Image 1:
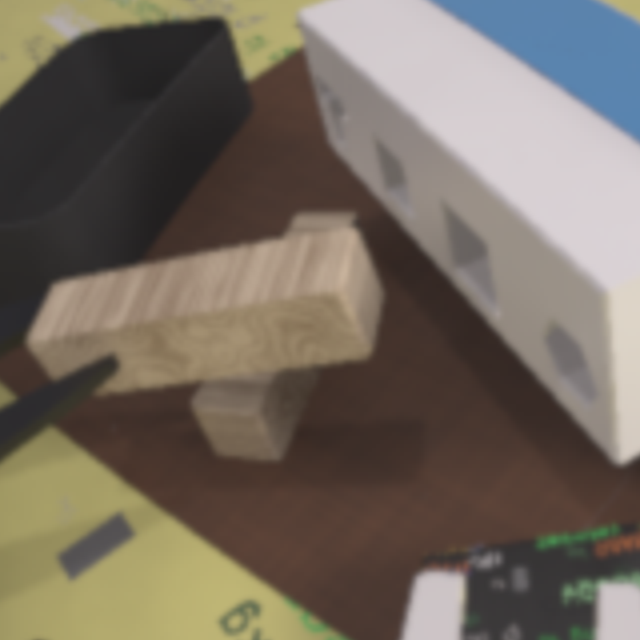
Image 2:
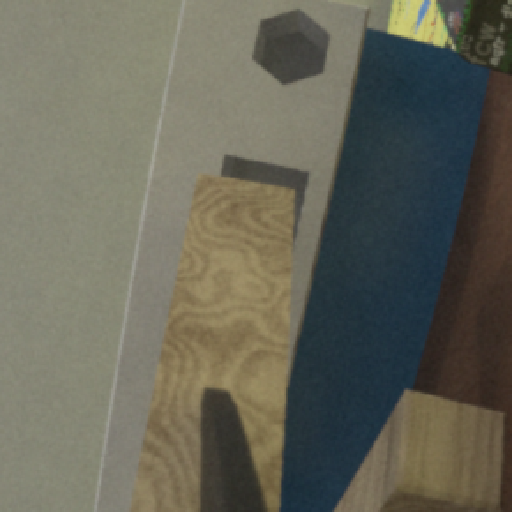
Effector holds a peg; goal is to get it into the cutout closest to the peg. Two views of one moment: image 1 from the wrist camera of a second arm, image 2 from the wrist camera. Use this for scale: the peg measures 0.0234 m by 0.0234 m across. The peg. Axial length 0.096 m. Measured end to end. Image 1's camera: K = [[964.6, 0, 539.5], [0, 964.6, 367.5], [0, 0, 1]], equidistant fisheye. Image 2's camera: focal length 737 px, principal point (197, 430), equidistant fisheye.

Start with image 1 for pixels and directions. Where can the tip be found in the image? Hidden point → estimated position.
(364, 291)

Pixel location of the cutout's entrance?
(469, 258)

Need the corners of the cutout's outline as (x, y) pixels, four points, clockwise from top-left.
(439, 197), (486, 244), (500, 319), (455, 270)

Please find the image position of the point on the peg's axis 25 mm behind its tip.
(274, 305)

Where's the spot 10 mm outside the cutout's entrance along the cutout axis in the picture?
(435, 274)

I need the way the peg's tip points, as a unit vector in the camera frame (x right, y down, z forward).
[0.98, -0.12, -0.16]

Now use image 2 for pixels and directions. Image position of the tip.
(239, 215)

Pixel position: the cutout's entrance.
(258, 205)

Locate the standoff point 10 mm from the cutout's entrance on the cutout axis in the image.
(257, 206)

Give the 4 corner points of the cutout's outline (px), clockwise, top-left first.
(224, 154), (310, 172), (292, 256), (208, 238)

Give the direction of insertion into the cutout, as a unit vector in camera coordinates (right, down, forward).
[0.13, -0.34, 0.93]

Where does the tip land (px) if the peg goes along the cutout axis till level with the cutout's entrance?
(247, 210)

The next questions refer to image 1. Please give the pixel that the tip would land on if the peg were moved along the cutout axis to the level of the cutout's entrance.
(464, 245)

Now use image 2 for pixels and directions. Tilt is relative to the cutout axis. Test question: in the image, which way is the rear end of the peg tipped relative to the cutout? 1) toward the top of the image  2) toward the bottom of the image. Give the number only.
2

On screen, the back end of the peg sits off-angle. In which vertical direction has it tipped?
Down

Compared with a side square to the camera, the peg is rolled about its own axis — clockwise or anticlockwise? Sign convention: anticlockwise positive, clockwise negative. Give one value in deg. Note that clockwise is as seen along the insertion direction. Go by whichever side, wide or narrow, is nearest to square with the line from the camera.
-3

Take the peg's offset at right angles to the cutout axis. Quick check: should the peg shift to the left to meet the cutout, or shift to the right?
It should shift to the right.

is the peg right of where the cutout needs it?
no

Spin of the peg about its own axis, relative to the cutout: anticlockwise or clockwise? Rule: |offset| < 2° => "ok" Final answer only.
ok

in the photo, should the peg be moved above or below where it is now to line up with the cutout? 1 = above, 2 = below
1

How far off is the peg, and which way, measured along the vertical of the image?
2 mm toward the bottom
